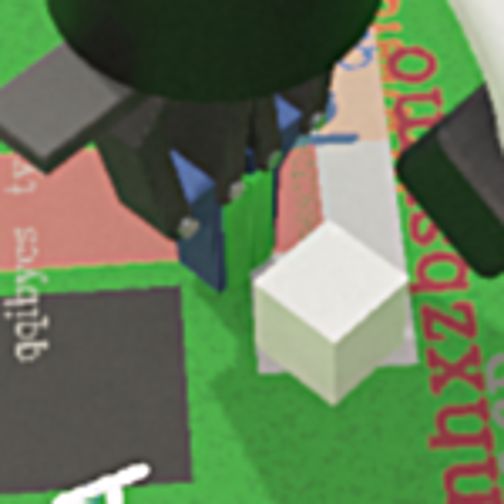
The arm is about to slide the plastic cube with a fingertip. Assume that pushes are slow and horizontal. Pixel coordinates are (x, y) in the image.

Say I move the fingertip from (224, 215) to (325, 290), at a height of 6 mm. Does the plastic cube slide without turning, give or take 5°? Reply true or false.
false
